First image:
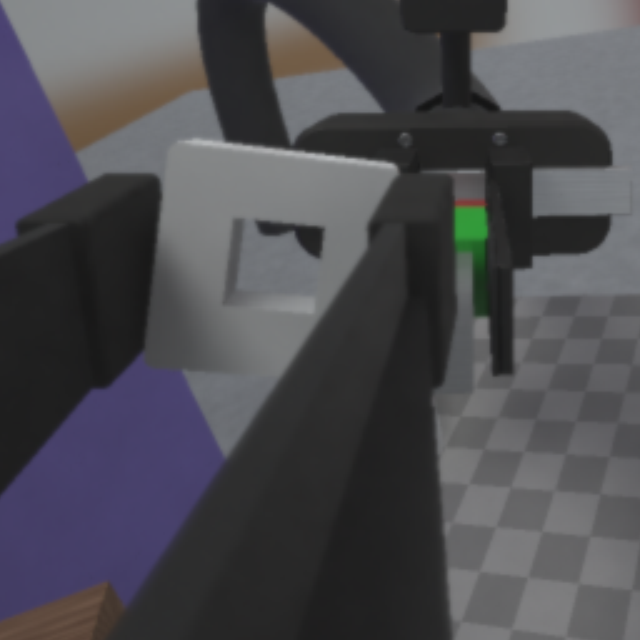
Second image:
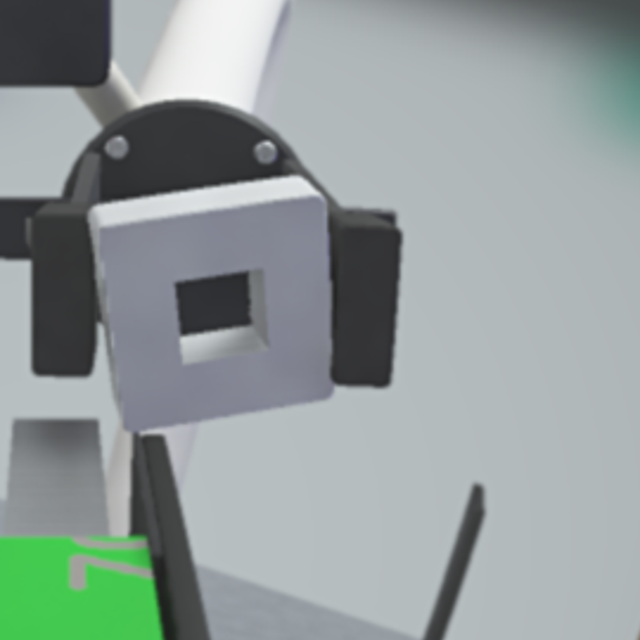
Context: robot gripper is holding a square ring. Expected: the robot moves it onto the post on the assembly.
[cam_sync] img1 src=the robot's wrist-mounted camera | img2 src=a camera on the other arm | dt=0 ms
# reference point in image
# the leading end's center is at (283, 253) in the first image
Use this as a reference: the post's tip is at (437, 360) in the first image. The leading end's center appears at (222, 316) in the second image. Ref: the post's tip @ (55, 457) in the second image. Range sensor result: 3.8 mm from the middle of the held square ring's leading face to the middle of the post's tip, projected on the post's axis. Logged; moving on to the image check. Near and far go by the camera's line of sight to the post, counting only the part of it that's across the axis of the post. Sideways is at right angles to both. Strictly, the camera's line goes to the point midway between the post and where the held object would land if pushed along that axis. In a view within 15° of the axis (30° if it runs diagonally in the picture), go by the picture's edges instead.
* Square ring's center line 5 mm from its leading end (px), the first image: (278, 259)
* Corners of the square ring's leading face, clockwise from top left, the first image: (187, 137), (399, 163), (374, 362), (162, 346)
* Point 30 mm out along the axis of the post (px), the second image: (55, 389)
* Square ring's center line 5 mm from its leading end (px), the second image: (215, 304)
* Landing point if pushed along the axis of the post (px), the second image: (226, 324)
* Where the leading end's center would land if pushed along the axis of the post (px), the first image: (288, 246)
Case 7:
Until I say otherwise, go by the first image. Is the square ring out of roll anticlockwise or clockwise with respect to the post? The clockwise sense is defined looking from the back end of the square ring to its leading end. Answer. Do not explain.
Clockwise
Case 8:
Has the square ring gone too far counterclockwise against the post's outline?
No
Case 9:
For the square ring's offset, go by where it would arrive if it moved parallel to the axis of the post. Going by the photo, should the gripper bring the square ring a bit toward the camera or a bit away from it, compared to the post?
A bit away from the camera, 10 mm.
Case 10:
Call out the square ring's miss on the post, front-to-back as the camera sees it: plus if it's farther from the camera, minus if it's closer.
-10 mm
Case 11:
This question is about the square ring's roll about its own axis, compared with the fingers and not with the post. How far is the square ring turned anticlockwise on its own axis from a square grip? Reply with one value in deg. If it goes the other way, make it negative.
-8
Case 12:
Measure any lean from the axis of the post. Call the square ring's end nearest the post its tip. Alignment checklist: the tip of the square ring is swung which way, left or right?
left
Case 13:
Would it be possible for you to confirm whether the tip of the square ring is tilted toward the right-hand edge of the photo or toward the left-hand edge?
It is tilted toward the left-hand edge.
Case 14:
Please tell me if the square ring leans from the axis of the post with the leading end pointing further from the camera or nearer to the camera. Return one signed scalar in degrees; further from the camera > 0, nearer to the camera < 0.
+7
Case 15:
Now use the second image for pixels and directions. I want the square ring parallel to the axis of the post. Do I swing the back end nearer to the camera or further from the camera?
Further
